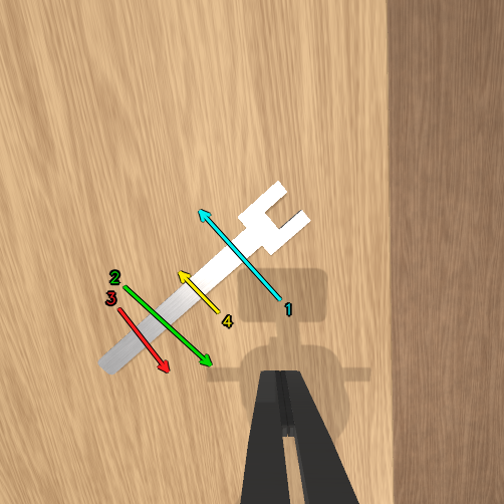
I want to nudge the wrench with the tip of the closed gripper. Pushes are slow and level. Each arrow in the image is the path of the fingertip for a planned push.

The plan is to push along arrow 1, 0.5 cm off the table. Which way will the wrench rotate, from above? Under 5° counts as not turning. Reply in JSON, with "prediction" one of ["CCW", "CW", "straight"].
{"prediction": "CCW"}
